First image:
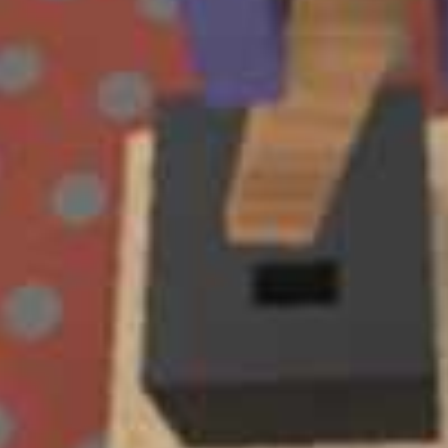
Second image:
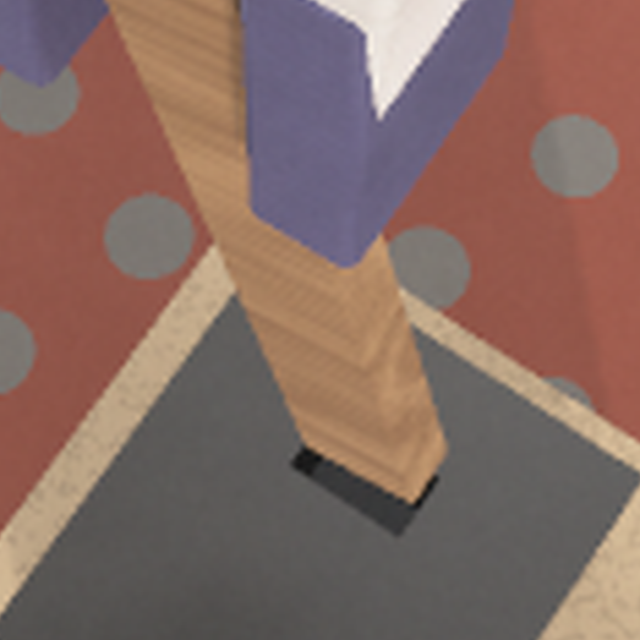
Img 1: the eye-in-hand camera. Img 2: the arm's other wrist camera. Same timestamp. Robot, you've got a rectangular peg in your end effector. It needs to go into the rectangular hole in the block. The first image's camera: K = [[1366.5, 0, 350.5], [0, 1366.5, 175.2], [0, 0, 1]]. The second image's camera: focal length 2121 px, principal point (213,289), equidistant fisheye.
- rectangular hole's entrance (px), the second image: (364,472)
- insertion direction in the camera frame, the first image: [0.07, 0.44, 0.90]
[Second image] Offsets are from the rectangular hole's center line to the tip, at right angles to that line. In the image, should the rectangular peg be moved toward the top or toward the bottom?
Top
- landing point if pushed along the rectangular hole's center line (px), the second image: (370,494)
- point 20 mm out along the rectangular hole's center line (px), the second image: (371,416)
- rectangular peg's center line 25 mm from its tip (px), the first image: (296,141)
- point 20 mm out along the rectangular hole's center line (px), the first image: (277,223)
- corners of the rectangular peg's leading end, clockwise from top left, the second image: (340,396), (447,453), (413,505), (306,447)
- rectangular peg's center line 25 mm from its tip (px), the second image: (323,309)
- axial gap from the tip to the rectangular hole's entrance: 16.8 mm
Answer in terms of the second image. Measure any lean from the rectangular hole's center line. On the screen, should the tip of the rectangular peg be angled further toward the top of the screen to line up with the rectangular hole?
Yes
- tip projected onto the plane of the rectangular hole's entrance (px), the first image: (284,274)
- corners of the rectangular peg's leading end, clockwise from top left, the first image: (227,204), (308,206), (309,244), (228,243)
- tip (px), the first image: (268,224)
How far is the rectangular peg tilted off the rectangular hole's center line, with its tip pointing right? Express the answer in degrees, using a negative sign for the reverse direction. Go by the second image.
10
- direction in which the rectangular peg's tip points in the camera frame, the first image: [-0.17, 0.40, 0.90]
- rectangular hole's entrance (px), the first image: (295,283)
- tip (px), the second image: (376,450)
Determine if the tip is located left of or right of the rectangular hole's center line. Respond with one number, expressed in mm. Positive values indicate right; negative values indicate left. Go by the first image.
-1.1
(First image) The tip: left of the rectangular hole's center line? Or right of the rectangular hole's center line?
left
